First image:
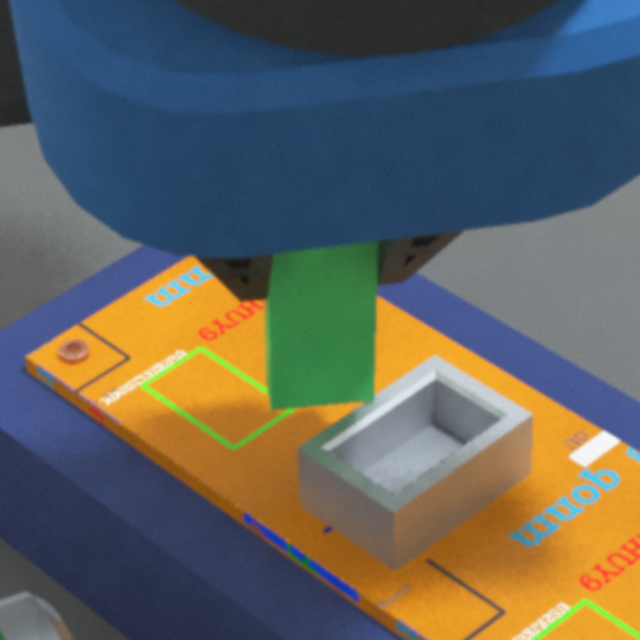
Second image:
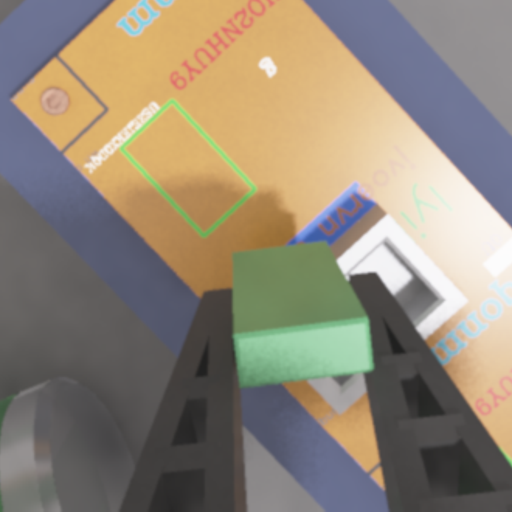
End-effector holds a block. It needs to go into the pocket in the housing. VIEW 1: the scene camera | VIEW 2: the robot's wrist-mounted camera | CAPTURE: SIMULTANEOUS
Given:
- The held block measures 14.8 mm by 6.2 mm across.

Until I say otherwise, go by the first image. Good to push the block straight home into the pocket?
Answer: Not yet. Swing the block's tail end 2 deg left, pivoting on its tip. Twist it 36 deg counterclockwise, as seen from its tail end. Move the block 13.2 mm right and 8.2 mm closer to the camera. Then guide it straight in.
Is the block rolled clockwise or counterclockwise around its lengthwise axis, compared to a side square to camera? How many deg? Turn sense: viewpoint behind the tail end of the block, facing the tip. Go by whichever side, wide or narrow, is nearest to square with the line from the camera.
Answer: 8 deg counterclockwise
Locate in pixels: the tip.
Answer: (319, 393)
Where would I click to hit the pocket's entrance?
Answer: (415, 431)
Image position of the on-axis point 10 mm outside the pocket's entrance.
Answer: (413, 376)
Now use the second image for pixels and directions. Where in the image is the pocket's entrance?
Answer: (363, 315)
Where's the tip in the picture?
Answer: (281, 265)
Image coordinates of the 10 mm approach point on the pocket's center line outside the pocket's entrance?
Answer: (372, 336)
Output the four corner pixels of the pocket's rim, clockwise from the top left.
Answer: (287, 331), (386, 241), (440, 299), (341, 388)
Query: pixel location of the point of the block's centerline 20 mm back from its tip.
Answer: (291, 303)
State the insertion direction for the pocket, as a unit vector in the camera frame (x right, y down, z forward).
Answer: [0.00, -0.08, 1.00]
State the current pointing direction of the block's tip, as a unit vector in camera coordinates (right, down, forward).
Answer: [-0.04, -0.09, 0.99]
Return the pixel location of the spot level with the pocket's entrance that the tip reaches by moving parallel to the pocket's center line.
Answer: (281, 264)
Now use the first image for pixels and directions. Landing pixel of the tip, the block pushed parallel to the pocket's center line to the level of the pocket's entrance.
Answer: (319, 396)
